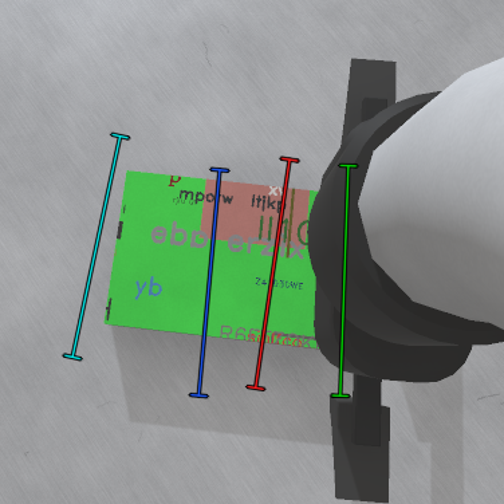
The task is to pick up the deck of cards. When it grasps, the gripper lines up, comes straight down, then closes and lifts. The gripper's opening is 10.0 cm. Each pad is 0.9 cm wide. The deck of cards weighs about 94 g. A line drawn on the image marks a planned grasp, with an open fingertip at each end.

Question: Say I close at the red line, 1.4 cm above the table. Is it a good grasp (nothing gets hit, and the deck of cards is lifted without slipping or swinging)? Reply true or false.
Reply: true
